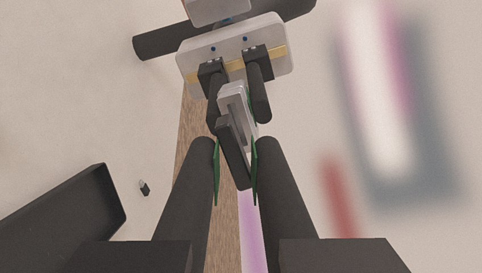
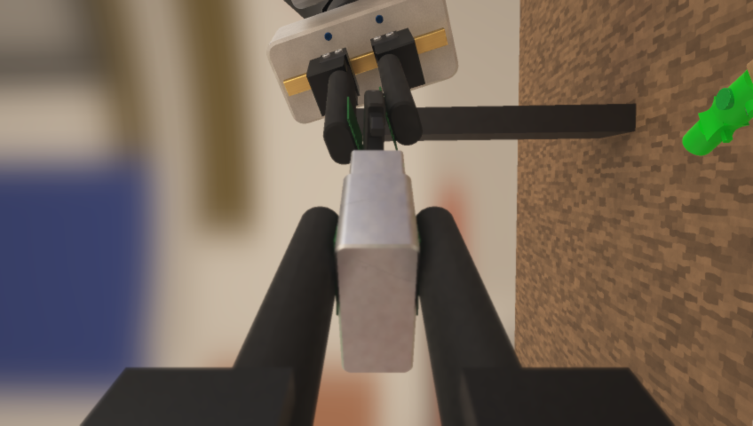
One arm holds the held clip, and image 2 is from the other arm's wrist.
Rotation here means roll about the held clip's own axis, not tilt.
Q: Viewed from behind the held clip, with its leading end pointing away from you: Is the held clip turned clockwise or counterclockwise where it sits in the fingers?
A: counterclockwise

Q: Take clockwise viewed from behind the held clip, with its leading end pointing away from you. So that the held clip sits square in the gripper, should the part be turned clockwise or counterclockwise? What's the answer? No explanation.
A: clockwise
